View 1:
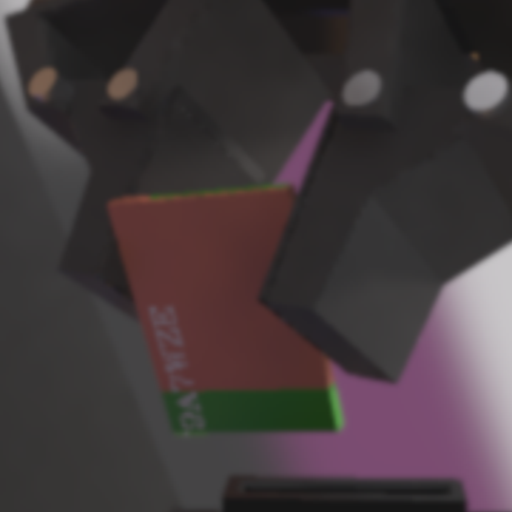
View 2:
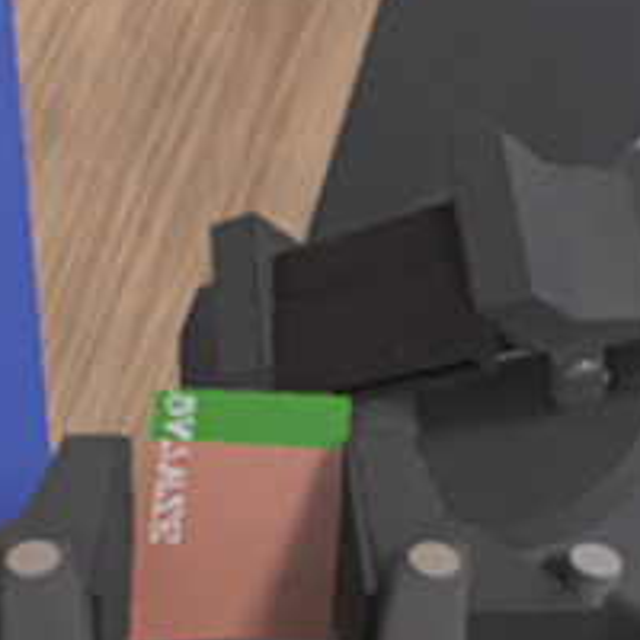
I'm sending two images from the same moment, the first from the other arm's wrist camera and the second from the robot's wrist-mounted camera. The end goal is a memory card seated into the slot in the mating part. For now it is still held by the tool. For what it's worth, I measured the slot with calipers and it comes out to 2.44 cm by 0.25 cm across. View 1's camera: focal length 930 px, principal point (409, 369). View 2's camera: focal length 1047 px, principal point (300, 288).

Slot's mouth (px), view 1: (346, 487)
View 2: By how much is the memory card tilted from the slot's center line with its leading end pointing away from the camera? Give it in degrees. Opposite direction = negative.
-13
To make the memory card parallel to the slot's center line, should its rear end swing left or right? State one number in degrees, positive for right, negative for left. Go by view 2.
6
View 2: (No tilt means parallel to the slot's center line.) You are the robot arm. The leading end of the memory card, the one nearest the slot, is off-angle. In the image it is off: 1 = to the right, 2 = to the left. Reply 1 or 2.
1
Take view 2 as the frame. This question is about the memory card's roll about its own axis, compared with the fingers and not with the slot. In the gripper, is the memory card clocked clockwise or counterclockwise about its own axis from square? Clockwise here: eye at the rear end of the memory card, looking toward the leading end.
Counterclockwise
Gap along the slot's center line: 3 mm
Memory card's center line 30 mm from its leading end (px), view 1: (202, 209)
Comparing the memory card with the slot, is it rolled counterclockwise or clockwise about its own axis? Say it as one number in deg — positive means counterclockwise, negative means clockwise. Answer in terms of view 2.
-19
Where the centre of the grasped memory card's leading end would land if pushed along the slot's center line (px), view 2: (252, 371)
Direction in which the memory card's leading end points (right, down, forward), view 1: [0.15, 0.90, 0.41]
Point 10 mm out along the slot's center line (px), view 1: (347, 408)
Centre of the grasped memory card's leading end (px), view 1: (256, 429)
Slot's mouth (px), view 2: (382, 386)
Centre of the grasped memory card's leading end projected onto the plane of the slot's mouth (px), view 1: (256, 451)
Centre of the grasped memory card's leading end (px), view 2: (252, 393)
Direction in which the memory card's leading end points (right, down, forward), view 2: [0.08, -0.95, 0.30]
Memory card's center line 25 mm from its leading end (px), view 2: (230, 607)
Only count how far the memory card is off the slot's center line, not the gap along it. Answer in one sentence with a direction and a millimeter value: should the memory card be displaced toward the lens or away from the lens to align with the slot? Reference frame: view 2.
It should be displaced 5 mm away from the lens.
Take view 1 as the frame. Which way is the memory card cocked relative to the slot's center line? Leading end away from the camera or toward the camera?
Away
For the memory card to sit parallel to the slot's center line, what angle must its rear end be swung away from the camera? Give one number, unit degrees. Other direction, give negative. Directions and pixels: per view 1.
8
